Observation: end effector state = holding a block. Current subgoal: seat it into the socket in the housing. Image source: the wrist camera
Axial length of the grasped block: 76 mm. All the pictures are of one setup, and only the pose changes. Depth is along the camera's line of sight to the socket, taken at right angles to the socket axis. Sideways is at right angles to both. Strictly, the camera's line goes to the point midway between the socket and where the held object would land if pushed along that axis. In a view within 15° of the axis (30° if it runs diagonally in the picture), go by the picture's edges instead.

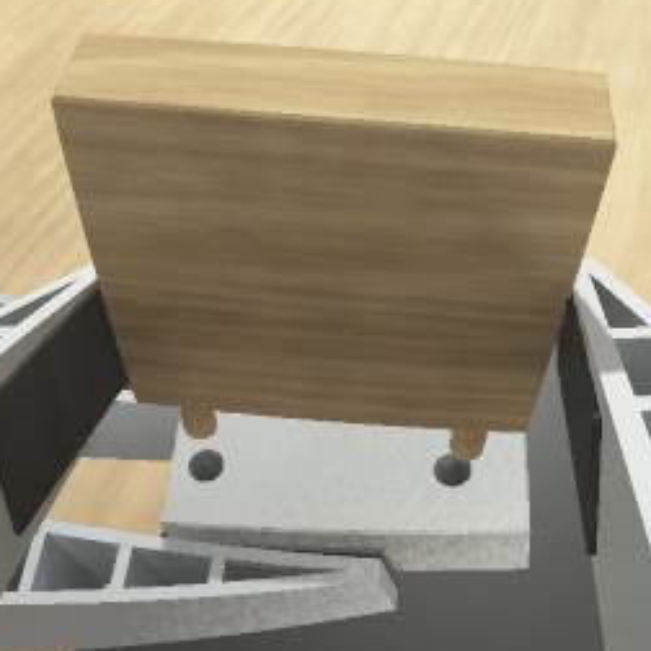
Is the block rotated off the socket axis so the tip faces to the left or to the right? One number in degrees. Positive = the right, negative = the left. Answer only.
-8

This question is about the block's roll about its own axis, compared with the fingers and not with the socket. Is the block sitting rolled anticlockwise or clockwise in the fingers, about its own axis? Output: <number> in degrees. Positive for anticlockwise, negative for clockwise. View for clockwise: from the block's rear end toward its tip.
0

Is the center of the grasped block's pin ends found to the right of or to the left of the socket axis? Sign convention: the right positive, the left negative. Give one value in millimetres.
2.6

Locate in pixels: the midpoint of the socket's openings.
(326, 469)

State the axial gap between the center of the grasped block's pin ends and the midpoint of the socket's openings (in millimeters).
11.5

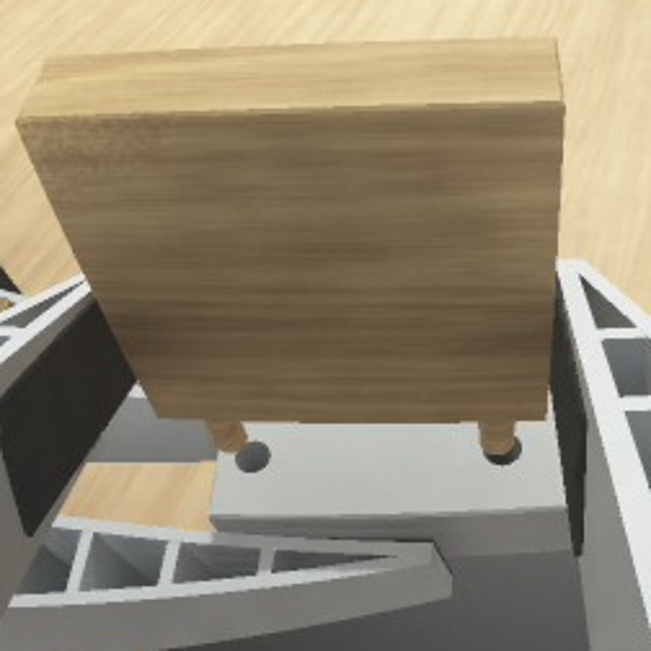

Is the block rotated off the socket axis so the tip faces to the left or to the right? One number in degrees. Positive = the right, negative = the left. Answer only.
-4

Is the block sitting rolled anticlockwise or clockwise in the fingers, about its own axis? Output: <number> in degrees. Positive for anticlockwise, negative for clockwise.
0

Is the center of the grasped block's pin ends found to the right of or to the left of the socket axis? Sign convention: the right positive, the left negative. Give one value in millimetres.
-1.3

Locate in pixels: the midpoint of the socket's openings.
(374, 454)

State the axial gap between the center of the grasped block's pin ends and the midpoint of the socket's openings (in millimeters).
8.4

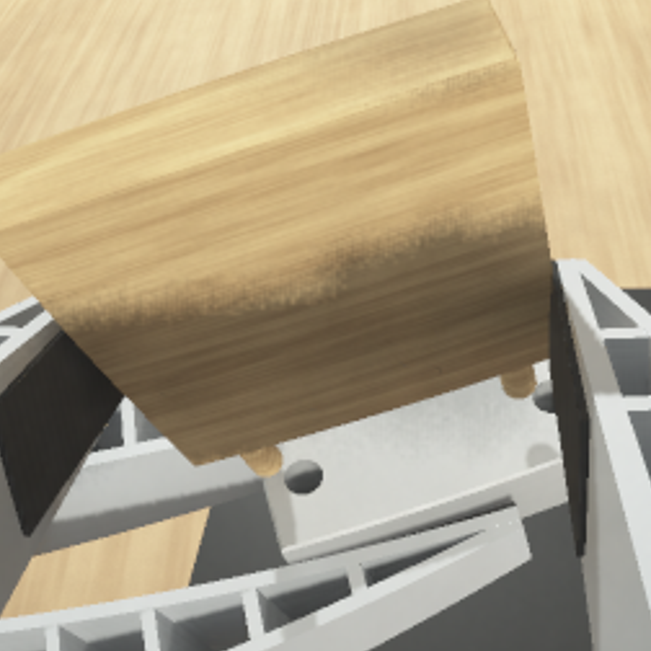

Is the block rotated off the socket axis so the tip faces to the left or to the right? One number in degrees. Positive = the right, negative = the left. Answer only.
6

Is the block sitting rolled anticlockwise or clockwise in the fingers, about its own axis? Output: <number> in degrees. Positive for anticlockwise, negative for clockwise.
15

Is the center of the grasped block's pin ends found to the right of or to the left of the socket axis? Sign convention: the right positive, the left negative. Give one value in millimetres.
-5.4

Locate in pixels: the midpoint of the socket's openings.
(429, 437)

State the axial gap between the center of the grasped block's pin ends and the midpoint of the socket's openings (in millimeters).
3.5

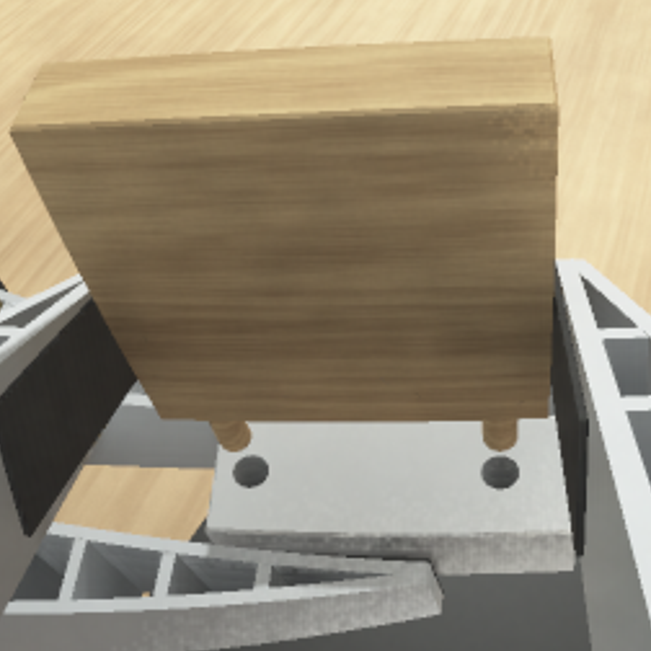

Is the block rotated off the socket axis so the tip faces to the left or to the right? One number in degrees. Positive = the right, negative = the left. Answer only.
1

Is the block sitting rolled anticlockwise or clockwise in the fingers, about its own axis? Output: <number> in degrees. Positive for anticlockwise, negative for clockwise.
0

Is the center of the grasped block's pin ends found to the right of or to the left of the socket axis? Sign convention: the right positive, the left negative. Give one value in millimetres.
0.1

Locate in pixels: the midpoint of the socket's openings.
(373, 473)

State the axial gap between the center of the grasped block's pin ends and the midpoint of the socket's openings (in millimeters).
12.0

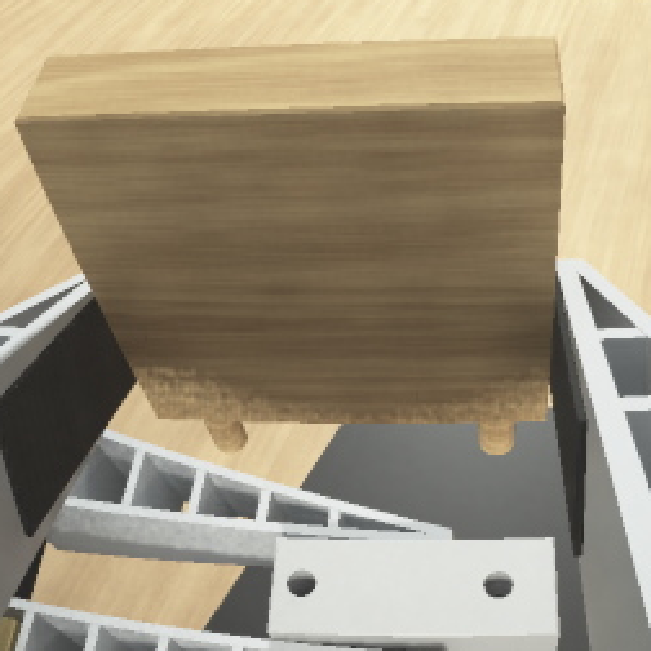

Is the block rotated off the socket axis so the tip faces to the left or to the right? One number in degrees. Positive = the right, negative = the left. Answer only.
0

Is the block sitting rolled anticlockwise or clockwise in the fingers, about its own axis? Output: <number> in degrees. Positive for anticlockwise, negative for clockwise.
0

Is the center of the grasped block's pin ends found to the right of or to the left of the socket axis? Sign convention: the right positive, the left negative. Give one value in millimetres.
0.0

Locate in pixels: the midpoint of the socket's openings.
(399, 585)

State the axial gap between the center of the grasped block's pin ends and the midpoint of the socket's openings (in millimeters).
66.2

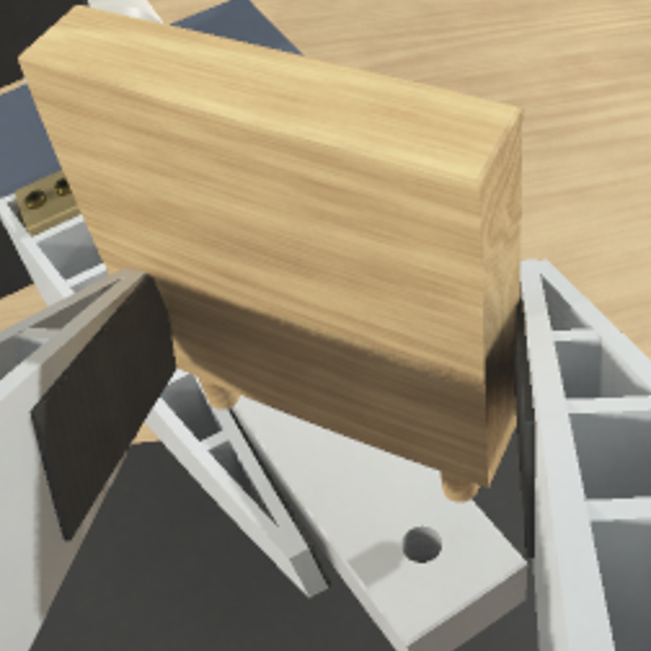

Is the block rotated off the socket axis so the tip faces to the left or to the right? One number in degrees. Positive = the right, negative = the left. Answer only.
0

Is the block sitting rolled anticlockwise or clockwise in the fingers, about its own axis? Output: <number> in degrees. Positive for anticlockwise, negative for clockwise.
-23

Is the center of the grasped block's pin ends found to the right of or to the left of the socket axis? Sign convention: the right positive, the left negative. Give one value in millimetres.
-1.5

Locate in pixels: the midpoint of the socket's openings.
(348, 451)

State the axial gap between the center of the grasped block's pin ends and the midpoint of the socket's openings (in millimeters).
8.1

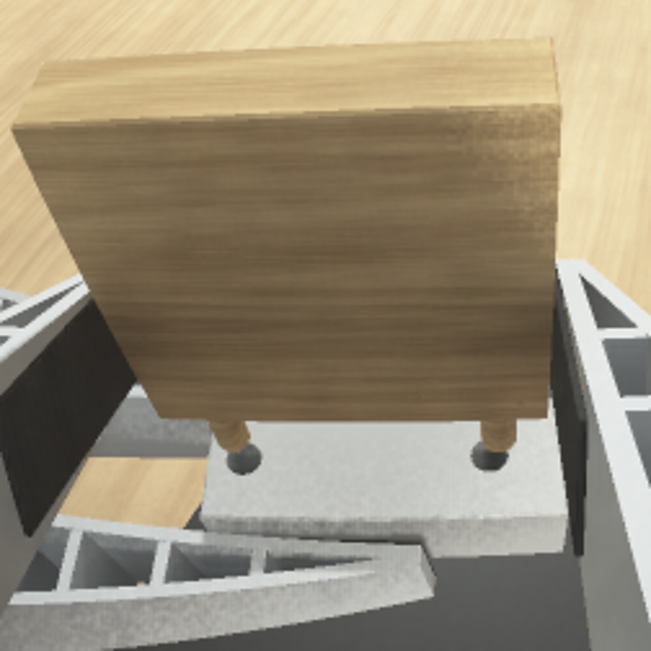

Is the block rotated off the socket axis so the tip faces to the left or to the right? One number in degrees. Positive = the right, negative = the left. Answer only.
1

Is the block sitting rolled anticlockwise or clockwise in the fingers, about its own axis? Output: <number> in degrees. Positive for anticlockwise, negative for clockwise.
0

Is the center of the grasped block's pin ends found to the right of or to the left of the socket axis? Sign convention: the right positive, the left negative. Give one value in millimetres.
0.7

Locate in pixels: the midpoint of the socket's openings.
(364, 458)

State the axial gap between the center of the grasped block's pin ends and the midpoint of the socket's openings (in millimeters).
12.7

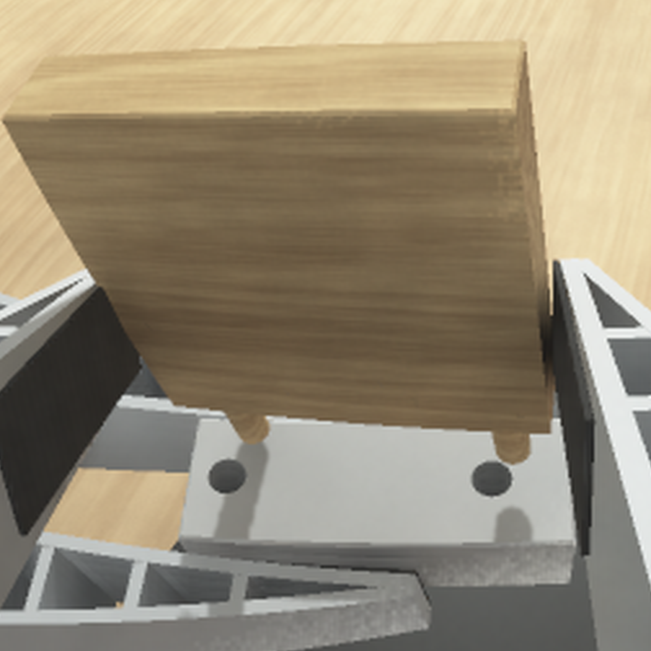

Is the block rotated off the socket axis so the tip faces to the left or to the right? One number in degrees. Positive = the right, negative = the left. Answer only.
5

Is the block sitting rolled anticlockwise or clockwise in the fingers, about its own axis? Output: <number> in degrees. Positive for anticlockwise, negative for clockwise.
-8

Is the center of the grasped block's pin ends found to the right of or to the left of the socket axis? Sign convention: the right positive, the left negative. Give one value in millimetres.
5.1

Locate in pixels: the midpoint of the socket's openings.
(356, 479)

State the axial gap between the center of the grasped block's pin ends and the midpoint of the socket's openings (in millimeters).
3.5
